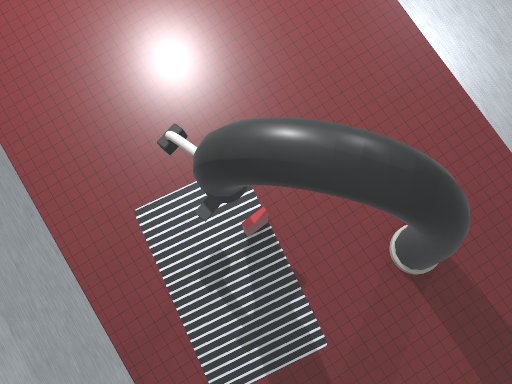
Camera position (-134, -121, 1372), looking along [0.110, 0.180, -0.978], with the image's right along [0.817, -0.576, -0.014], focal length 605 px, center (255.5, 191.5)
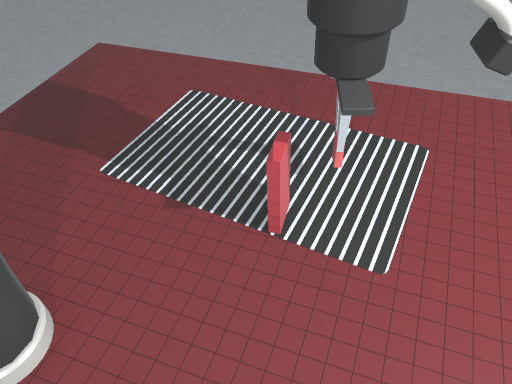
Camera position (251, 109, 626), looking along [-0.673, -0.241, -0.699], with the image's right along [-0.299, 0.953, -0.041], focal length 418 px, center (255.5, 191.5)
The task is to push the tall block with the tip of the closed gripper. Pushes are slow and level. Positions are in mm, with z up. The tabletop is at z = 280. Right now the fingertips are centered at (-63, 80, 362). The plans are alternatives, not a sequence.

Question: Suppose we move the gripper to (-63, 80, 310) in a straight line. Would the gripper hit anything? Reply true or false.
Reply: false

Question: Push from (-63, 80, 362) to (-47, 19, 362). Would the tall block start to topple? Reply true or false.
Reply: true
